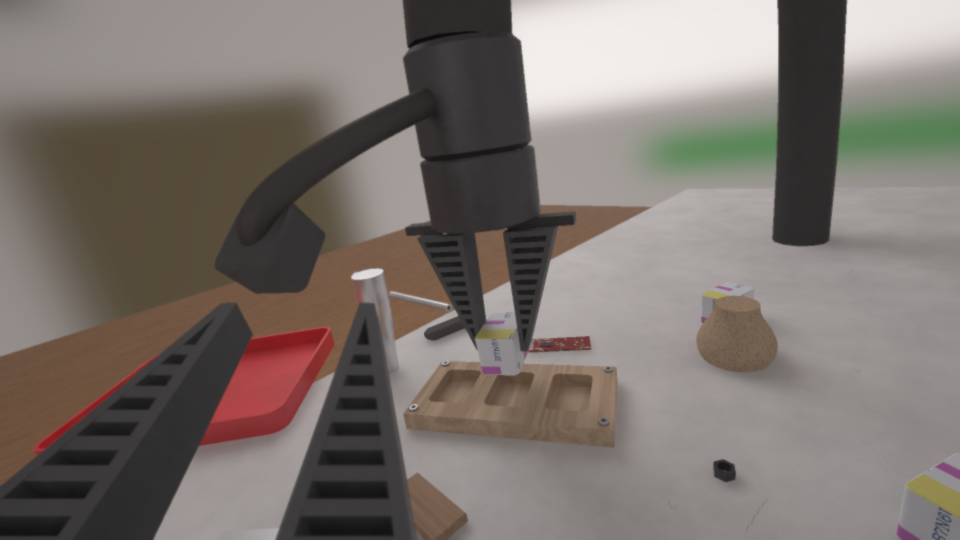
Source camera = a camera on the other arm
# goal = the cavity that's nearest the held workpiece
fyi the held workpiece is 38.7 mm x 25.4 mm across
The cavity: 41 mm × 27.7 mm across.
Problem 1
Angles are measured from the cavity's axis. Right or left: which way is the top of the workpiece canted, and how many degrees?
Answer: Left, 2.0 degrees
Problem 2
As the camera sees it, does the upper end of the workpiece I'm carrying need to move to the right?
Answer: Yes
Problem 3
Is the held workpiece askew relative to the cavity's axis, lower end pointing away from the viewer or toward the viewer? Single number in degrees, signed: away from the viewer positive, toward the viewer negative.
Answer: -0.6
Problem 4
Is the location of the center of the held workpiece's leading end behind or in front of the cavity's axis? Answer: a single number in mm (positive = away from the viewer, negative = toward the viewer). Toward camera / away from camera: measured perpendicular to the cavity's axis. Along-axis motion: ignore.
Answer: 2
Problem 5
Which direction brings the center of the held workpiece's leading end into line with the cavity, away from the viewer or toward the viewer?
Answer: Toward
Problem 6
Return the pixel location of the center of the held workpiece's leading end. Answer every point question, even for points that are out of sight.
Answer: (507, 359)
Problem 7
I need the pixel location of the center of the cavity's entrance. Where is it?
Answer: (510, 388)
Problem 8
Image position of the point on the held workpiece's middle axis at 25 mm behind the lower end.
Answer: (501, 326)
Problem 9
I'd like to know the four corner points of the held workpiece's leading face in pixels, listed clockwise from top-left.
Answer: (497, 346), (530, 346), (518, 375), (482, 375)
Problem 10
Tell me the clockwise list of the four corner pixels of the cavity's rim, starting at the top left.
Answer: (499, 371), (535, 372), (523, 407), (482, 404)
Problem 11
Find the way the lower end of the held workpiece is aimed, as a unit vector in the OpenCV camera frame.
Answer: [0.17, 0.94, 0.30]
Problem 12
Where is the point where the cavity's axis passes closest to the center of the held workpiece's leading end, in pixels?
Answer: (506, 361)
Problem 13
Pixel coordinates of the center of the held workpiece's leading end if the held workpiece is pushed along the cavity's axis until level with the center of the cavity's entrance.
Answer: (511, 386)
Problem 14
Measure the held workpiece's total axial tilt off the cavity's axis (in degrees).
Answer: 2.1°
